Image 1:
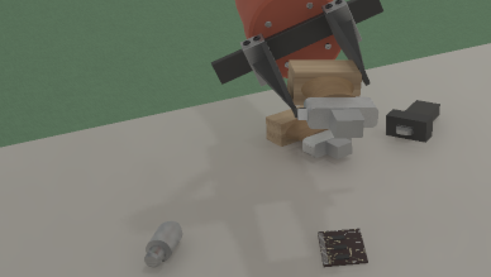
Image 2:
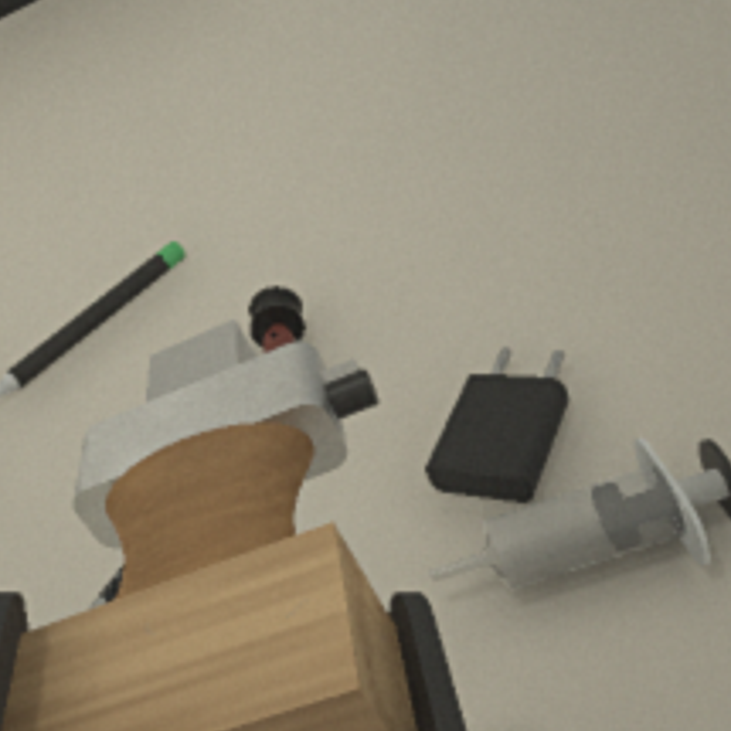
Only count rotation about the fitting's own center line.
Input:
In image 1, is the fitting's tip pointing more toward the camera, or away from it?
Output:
Toward
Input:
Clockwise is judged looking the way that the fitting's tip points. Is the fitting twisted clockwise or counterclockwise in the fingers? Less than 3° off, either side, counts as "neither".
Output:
Counterclockwise
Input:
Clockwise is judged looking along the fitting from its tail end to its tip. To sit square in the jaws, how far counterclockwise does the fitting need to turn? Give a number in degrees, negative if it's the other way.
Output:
-26.9
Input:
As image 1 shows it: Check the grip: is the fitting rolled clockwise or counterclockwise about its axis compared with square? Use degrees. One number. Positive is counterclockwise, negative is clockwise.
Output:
-26.9
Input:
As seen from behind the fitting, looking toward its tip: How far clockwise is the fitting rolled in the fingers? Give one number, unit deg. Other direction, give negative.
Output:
-26.9
